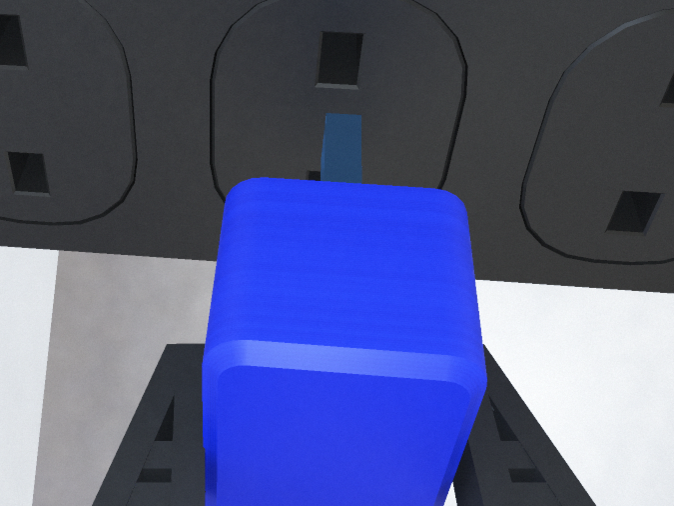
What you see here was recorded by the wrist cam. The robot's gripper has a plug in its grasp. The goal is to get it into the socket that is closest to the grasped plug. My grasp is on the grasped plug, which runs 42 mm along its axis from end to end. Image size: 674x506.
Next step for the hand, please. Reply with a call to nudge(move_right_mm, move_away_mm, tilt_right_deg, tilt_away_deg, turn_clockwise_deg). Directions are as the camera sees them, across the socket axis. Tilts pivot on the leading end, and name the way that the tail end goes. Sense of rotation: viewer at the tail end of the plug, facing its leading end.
nudge(-0.2, -0.1, 0, 0, 0)
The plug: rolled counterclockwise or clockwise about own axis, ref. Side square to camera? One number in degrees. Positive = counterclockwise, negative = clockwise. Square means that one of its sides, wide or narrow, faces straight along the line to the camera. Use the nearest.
-4
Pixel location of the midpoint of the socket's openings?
(331, 131)
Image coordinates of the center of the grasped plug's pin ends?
(331, 205)
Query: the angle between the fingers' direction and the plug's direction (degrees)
6
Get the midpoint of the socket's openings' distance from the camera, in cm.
13.0 cm
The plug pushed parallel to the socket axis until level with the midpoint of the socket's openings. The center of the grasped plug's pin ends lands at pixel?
(333, 132)
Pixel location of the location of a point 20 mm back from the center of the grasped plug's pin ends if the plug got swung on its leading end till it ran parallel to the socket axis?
(329, 323)
